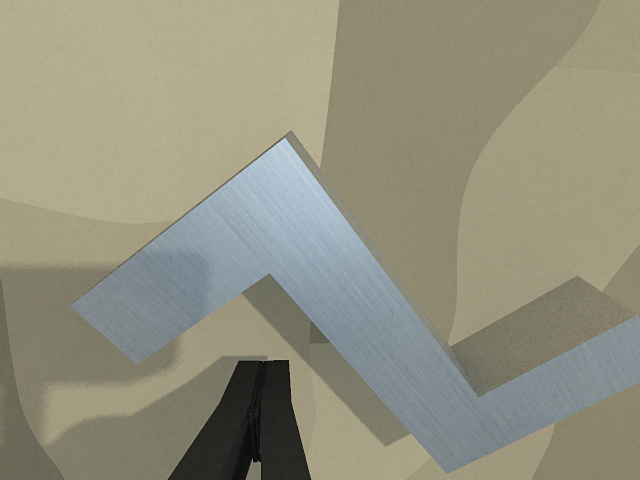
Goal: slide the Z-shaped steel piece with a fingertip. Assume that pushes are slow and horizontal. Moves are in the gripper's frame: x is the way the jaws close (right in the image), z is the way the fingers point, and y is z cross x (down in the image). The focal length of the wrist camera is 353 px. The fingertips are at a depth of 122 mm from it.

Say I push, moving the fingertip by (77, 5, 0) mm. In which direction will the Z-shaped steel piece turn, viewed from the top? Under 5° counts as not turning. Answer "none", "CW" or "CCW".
CCW

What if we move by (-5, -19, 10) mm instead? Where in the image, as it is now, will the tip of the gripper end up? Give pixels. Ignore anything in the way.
(252, 318)
